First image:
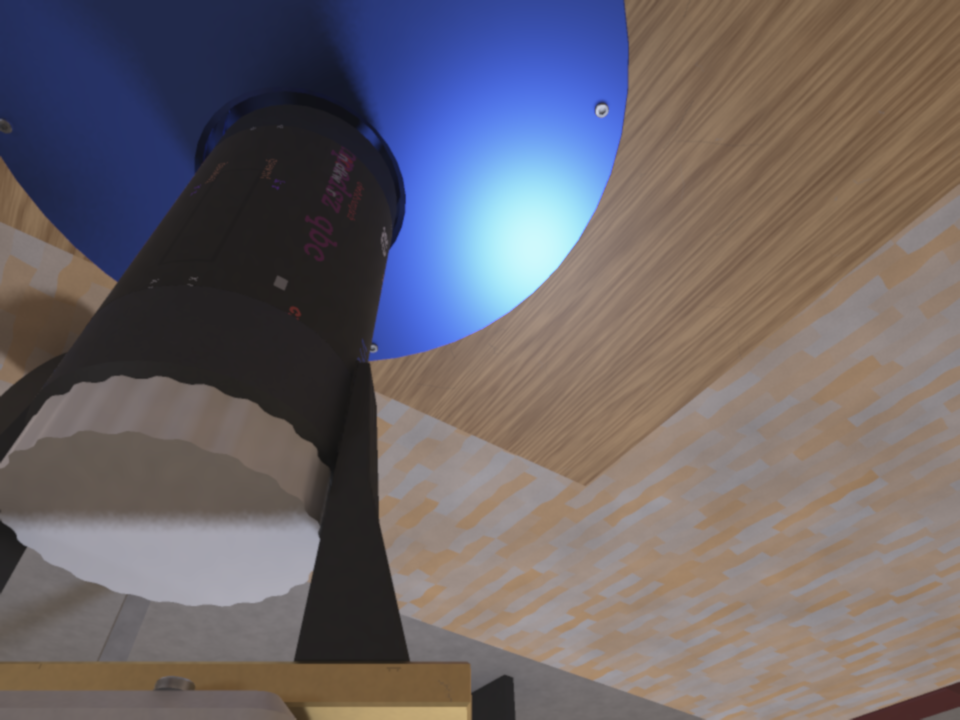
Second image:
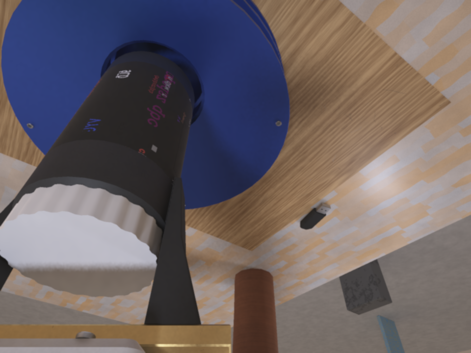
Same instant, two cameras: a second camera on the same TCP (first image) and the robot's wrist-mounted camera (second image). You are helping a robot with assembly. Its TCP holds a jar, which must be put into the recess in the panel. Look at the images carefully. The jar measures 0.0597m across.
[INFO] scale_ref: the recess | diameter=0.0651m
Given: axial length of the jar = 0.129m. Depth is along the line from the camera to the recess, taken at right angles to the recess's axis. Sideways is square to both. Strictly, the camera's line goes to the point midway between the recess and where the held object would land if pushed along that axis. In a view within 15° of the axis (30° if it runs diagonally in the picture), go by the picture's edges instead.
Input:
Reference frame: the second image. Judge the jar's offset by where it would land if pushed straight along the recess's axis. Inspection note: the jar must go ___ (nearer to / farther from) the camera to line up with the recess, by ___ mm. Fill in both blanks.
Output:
Nearer to, 1.8 mm
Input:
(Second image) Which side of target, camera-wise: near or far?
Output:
Far.
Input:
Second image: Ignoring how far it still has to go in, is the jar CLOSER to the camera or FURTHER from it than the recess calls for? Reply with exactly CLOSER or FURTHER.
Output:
FURTHER
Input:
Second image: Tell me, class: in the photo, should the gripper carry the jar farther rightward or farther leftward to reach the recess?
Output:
It should carry it farther rightward.
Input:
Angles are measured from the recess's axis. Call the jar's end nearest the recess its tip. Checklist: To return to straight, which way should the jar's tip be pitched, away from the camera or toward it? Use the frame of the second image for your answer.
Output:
The tip should be pitched 2° toward the camera.
